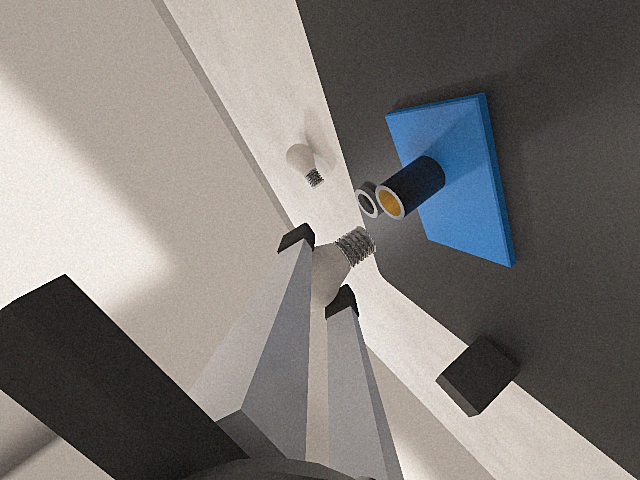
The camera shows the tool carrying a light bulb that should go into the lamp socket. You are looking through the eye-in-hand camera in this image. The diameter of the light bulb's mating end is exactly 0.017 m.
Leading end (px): [366, 238]
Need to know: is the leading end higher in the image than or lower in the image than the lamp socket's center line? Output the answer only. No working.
Lower
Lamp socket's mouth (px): [389, 203]
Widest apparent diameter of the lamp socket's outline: 31 px
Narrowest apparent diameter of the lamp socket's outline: 15 px
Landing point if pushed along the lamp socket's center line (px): [406, 208]
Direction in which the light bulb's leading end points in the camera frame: [0.81, -0.55, 0.21]
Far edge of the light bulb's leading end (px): [362, 241]
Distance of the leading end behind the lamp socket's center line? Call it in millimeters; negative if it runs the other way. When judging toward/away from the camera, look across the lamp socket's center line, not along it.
-11.6
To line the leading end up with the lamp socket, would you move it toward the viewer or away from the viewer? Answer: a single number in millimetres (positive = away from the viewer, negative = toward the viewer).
11.6
